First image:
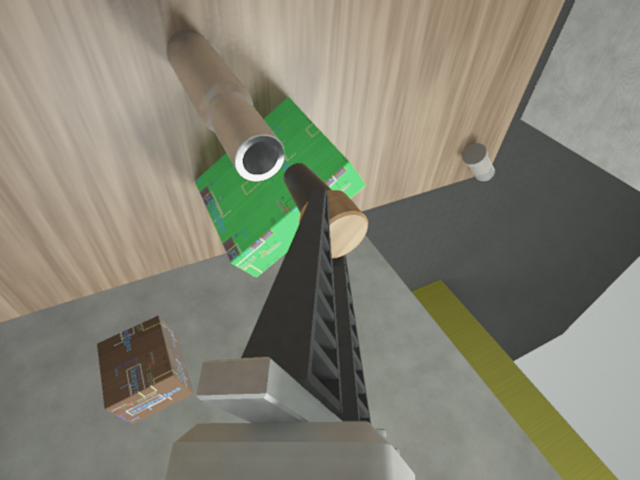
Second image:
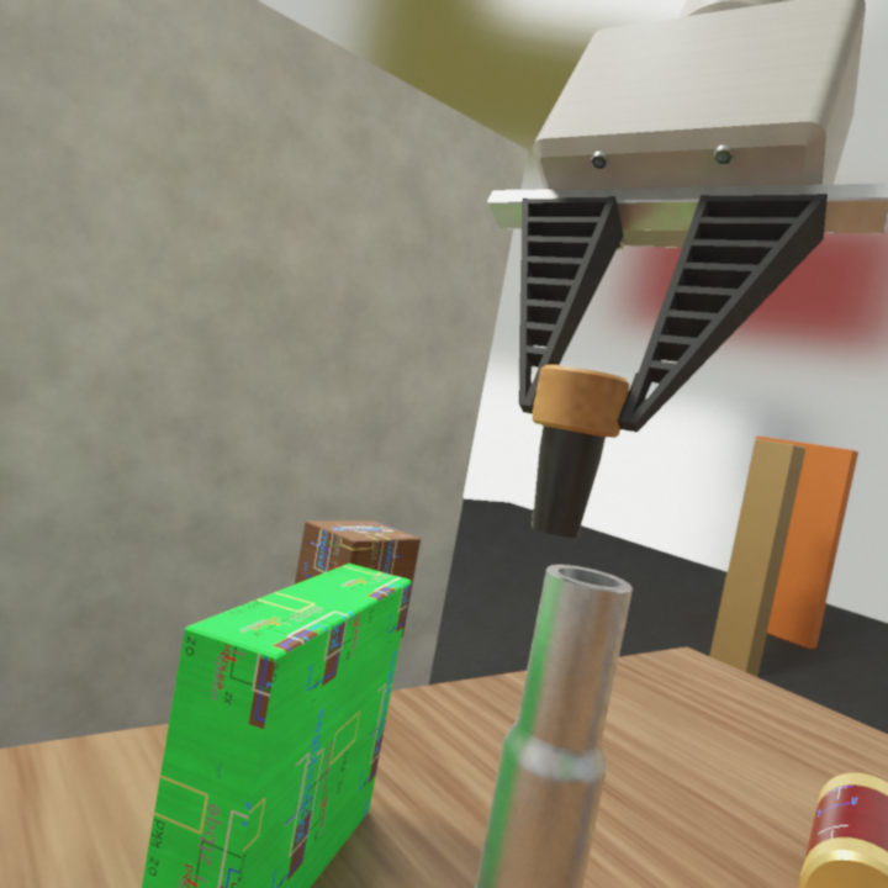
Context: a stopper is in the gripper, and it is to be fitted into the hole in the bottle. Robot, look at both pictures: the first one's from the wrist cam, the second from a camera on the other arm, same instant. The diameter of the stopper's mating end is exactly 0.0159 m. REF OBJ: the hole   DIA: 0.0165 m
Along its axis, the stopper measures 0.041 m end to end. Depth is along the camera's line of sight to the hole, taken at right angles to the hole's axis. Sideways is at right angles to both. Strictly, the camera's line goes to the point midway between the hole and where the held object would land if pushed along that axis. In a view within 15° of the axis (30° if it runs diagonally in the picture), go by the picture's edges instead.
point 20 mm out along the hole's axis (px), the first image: (278, 185)
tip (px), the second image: (554, 531)
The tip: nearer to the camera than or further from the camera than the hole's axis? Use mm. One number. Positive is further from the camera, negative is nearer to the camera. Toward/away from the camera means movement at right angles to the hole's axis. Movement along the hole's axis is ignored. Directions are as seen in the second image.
-6.3
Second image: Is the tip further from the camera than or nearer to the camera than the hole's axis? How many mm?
nearer, 6.3 mm
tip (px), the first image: (296, 175)
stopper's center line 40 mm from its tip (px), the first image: (341, 235)
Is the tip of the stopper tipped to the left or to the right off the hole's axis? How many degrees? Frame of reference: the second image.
0.0°
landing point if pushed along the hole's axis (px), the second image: (546, 572)
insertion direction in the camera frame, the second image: [-0.18, 0.98, 0.05]
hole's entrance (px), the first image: (260, 159)
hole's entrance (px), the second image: (589, 577)
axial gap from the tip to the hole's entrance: 10.6 mm
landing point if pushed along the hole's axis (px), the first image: (286, 161)
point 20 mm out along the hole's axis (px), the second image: (604, 501)
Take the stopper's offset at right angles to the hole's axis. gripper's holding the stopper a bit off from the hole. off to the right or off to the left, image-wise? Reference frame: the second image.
to the left
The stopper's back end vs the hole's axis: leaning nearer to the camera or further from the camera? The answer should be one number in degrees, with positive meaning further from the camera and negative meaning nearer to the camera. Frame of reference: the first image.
0.0
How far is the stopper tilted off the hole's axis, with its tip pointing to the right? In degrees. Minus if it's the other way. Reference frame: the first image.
0.0
